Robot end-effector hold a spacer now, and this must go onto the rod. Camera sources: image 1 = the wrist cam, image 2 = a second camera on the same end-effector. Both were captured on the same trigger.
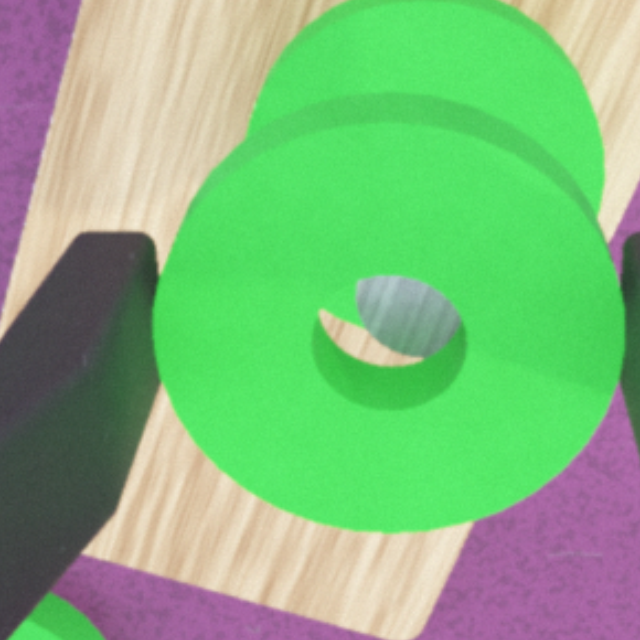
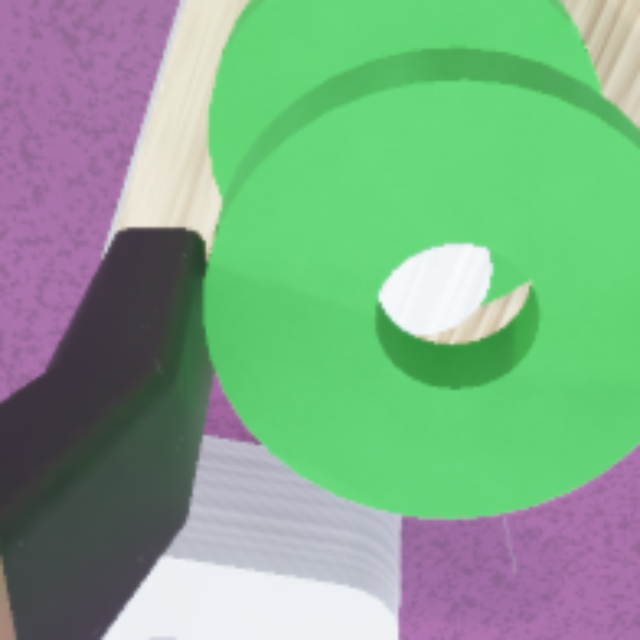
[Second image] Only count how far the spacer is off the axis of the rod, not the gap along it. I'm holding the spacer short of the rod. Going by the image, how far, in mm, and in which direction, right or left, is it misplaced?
3.4 mm, right
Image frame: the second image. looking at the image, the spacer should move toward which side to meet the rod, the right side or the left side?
the left side
